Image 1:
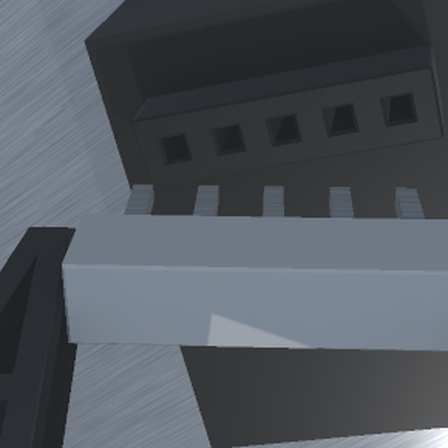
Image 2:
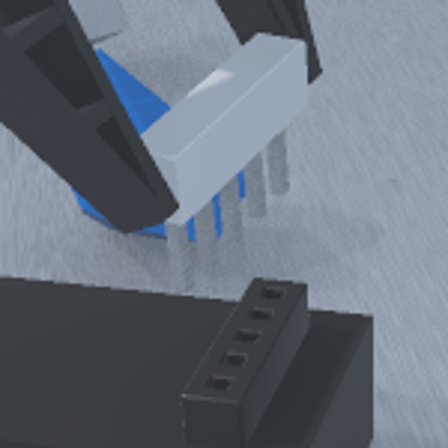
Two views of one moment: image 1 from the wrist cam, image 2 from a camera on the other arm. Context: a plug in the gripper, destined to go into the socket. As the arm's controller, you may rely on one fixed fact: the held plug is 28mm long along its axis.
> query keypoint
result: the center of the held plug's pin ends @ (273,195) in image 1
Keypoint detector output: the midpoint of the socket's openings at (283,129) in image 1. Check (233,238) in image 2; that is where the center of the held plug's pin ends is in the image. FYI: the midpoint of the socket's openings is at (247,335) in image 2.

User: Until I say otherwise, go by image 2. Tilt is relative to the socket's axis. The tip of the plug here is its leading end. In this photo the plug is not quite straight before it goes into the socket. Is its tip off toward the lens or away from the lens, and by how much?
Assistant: Away from the lens, 6.7°
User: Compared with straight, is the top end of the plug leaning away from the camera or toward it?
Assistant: Toward
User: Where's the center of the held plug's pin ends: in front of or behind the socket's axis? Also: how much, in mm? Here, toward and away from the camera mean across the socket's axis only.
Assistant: 0 mm
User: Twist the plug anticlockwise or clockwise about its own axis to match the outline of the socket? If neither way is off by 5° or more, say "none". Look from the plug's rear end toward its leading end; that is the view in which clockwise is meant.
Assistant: Anticlockwise
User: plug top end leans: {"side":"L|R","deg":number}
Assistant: {"side":"L","deg":2.5}
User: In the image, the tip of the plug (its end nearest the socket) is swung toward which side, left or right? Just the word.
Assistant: right
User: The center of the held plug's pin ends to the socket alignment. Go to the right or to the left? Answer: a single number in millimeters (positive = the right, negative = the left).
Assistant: 2
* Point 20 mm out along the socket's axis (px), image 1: (263,189)
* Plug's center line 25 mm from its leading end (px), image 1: (272,295)
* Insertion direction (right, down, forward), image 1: [0.17, -0.45, 0.88]
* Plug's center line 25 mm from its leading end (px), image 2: (220,107)
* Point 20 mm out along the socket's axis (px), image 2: (242,231)
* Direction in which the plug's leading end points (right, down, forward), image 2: [0.09, 0.81, 0.57]
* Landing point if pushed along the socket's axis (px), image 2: (238,336)
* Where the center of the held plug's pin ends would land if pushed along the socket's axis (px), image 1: (291,137)
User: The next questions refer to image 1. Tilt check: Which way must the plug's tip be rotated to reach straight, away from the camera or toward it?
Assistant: The tip must be rotated 3.2° toward the camera.
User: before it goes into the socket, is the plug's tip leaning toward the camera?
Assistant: no
